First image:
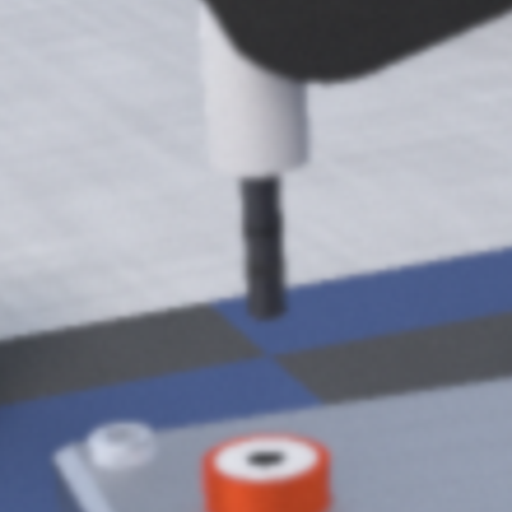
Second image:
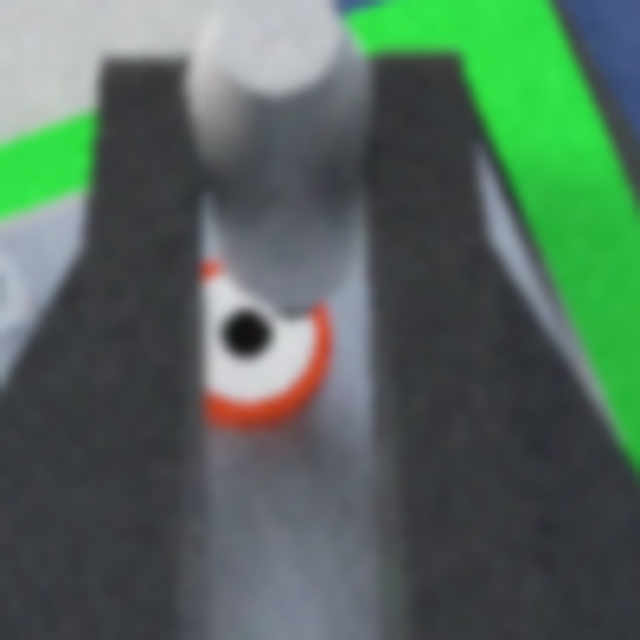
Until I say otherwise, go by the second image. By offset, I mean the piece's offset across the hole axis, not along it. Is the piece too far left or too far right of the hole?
right
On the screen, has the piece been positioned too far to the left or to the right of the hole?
It has been positioned too far to the right.
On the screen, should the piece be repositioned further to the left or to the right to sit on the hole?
It should be repositioned further to the left.
